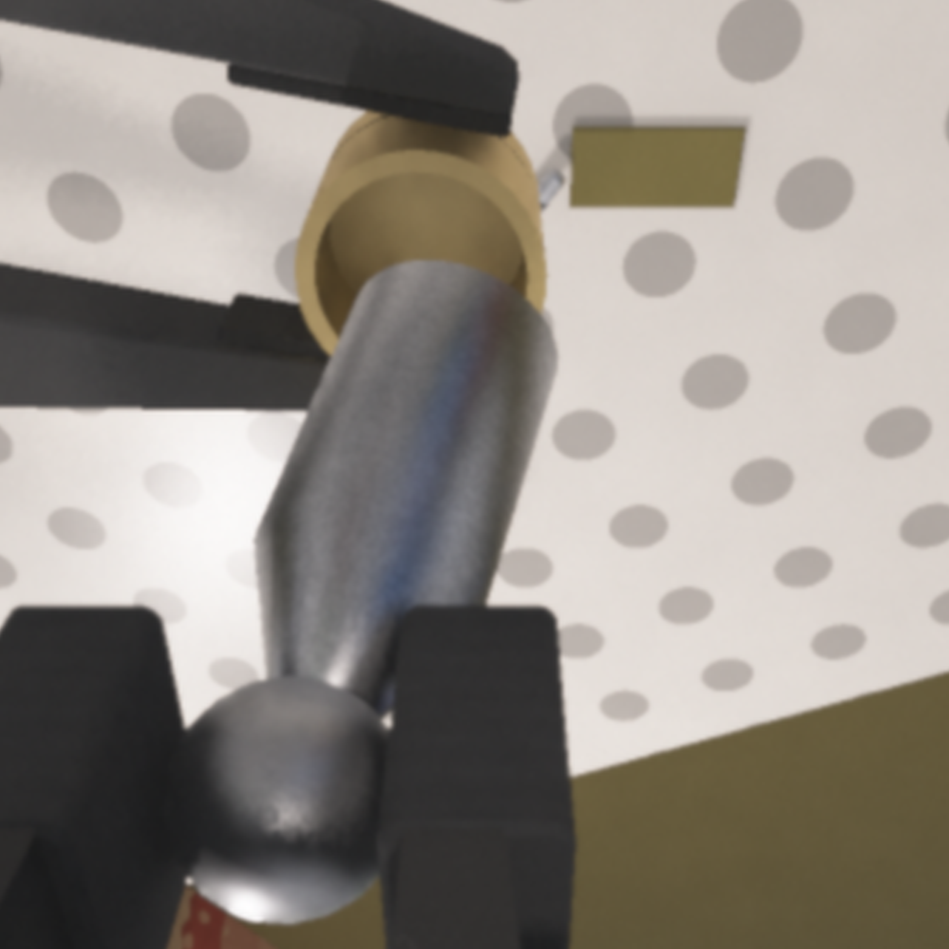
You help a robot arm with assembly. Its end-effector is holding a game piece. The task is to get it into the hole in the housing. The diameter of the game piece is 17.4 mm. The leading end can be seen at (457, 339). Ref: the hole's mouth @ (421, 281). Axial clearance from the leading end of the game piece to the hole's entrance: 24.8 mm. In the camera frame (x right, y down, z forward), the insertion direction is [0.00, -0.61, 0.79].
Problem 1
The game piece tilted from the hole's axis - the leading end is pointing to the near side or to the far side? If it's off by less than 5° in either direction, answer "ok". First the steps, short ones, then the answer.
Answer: Leading end at (457, 339)
30 mm back along its center line: (342, 650)
If it were straight, that would be at (444, 545)
The difference has a component of 143.2 px to the far side
At about 12.13 px/mm, that's 143.2 / 12.13 = 11.8 mm
Its tail end leans asin(11.8 / 30) = 23° that way, so its leading end points to the near side
Final answer: near side
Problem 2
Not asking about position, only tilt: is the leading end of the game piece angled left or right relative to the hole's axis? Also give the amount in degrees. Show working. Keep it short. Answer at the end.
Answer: Leading end at (457, 339)
30 mm back along its center line: (342, 650)
If it were straight, that would be at (444, 545)
The difference has a component of 93.4 px left
At about 15.39 px/mm, that's 93.4 / 15.39 = 6.1 mm
Its tail end leans asin(6.1 / 30) = 12° that way, so its leading end points right
Final answer: right, 12°
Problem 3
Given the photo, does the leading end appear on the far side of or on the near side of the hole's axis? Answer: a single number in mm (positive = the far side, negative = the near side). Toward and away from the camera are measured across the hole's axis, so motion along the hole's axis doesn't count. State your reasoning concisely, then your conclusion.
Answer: Leading end at (457, 339), hole at (421, 281)
Gap along the axis ≈ 24.8 mm
Pushed straight in, it lands at (463, 235)
Its miss has a component of 51.2 px to the near side
Scale that way ≈ 9.66 px/mm
Offset = 51.2 / 9.66 = 5.3 mm
Final answer: -5.3
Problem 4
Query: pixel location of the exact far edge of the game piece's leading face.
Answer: (457, 404)
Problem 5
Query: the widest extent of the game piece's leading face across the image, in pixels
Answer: 200 px
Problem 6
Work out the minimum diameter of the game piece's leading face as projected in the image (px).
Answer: 134 px
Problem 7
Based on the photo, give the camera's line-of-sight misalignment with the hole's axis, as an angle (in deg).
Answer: 22°
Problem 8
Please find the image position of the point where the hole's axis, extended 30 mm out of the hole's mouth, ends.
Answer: (402, 421)
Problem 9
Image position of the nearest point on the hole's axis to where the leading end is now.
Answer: (406, 392)
